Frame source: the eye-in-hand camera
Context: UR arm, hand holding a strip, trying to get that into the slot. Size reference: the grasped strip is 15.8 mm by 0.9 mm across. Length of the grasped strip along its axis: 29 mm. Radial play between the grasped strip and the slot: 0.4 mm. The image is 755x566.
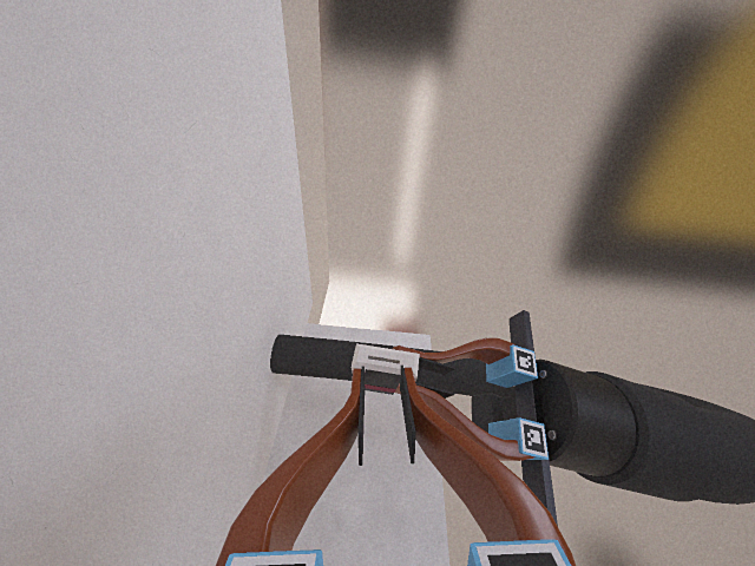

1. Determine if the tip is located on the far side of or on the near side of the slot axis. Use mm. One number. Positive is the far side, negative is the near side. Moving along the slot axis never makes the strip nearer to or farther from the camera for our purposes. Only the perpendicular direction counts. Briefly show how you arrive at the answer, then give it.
Tip at [377, 391], slot at [383, 359]
Gap along the axis ≈ 1.2 mm
Pushed straight in, it lands at [377, 392]
Its miss has a component of 32.7 px to the near side
Scale that way ≈ 1.97 px/mm
Offset = 32.7 / 1.97 = 16.6 mm
Answer: -16.6
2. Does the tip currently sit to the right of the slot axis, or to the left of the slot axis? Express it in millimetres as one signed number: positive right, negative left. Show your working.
Tip at [377, 391], slot at [383, 359]
Gap along the axis ≈ 1.2 mm
Pushed straight in, it lands at [377, 392]
Its miss has a component of 5.1 px left
Scale that way ≈ 1.97 px/mm
Offset = 5.1 / 1.97 = 2.6 mm
Answer: -2.6
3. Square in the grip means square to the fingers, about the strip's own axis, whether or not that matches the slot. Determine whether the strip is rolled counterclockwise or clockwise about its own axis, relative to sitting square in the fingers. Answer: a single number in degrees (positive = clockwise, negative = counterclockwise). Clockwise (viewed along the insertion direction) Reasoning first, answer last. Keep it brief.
Across its tip, its midline runs from [361, 388] to [393, 394]
Square in the fingers, that would run from [361, 391] to [393, 391]
So it's rolled about 9° clockwise
Answer: +9
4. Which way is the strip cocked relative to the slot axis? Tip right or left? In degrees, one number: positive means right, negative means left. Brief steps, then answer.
Tip at [377, 391]
20 mm back along its center line: [381, 379]
If it were straight, that would be at [377, 379]
The difference has a component of 4.6 px right
At about 2.32 px/mm, that's 4.6 / 2.32 = 2.0 mm
Its tail end leans asin(2.0 / 20) = 6° that way, so its tip points left
Answer: -6
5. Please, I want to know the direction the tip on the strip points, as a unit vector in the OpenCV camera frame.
[-0.12, 0.55, 0.83]
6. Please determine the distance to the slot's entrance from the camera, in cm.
15.8 cm
